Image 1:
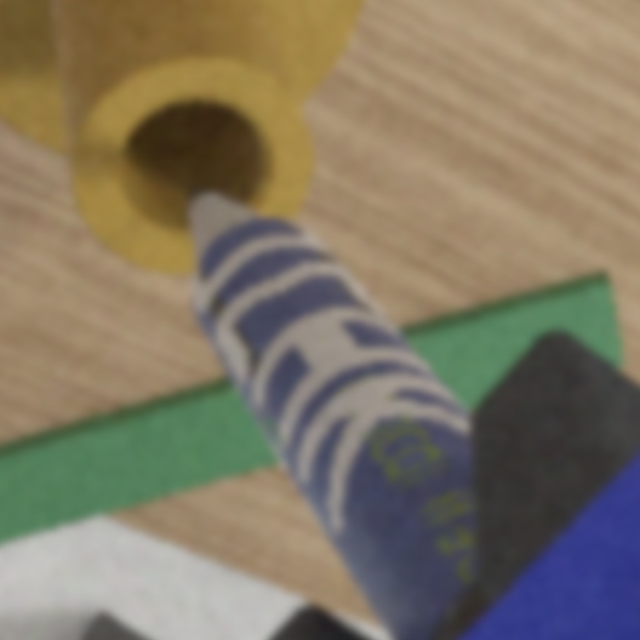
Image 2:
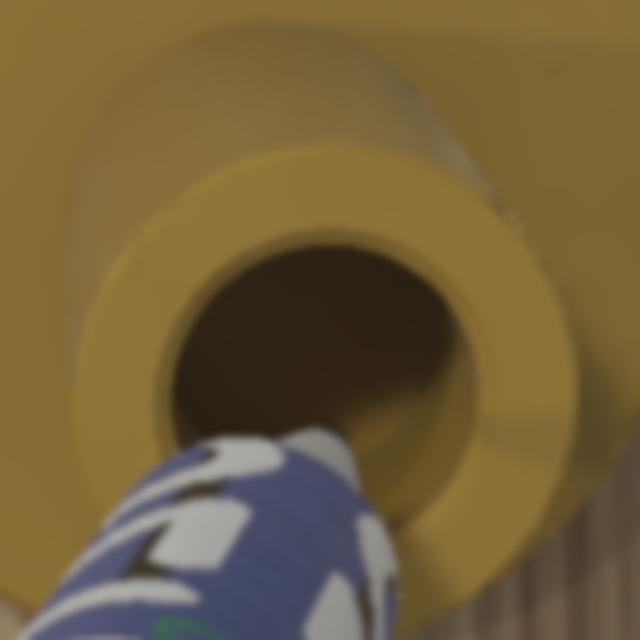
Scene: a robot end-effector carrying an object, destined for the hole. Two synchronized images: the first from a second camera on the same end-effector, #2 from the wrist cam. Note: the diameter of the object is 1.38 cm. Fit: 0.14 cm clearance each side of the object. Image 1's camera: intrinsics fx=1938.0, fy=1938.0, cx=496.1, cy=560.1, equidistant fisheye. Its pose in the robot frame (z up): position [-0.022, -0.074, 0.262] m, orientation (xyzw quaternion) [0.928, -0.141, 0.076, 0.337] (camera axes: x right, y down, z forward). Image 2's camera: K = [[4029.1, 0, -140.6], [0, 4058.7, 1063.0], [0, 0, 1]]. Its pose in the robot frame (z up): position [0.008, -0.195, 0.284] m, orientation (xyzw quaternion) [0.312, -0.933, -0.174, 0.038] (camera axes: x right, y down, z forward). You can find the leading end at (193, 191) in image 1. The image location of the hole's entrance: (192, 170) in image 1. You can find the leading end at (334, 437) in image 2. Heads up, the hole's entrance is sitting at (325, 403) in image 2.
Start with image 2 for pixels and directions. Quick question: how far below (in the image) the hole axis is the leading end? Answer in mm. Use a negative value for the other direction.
0.6
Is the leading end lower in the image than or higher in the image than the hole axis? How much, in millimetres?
lower, 0.6 mm
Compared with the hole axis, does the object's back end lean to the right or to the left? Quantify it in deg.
left, 11.3°
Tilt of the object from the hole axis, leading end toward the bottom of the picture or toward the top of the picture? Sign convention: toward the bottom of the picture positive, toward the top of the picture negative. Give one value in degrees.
-1.1
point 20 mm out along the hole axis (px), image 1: (213, 255)
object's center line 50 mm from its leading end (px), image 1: (313, 357)
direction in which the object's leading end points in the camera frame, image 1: [-0.34, -0.45, 0.83]
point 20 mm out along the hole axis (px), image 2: (354, 483)
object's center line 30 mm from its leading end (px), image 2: (251, 581)
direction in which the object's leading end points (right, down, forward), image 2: [0.23, -0.36, 0.90]
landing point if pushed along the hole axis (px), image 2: (326, 414)
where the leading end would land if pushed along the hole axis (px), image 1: (188, 167)
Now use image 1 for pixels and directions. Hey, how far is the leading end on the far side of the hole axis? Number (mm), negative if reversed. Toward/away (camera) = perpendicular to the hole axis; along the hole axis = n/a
-0.4
